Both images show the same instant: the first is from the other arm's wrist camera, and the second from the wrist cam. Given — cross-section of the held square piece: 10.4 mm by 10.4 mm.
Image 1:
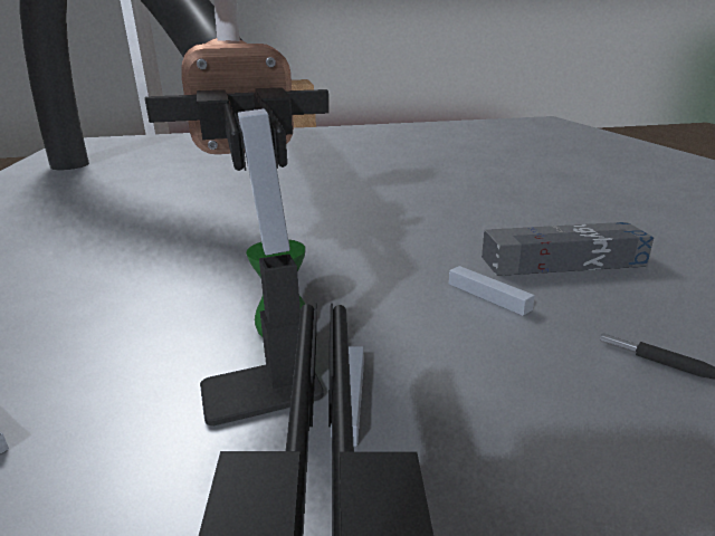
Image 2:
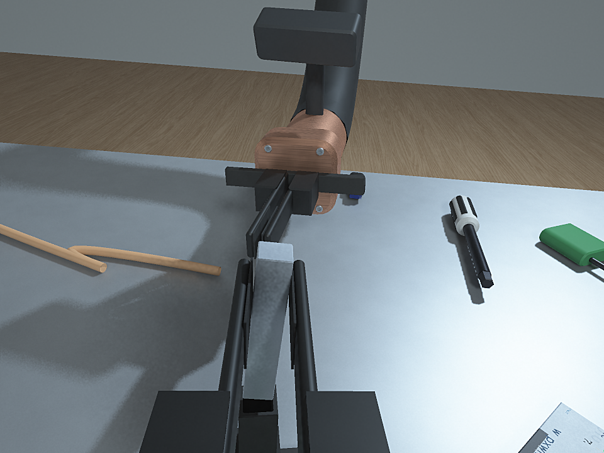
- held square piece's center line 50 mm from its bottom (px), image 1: [255, 129]
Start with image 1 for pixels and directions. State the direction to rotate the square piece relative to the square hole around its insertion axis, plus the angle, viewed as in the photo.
counterclockwise, 3.8°
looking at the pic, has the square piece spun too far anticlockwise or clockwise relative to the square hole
clockwise
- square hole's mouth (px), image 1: [277, 261]
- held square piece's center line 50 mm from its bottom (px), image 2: [273, 269]
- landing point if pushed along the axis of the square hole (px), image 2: [258, 399]
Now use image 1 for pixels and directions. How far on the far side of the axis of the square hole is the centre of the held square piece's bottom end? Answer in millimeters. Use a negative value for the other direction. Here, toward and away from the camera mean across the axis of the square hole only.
0
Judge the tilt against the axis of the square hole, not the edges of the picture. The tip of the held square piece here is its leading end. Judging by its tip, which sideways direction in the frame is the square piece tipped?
Right
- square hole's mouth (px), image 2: [257, 399]
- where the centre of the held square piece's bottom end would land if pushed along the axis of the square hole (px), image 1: [277, 261]
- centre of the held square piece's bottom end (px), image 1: [276, 248]
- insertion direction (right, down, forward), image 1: [0.02, 0.91, 0.42]
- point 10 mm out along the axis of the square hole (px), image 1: [275, 239]
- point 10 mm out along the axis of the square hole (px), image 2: [258, 380]
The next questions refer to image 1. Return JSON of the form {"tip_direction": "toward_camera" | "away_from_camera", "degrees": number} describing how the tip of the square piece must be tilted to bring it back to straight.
{"tip_direction": "toward_camera", "degrees": 2.5}
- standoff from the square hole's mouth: 6 mm
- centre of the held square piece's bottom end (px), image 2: [258, 387]
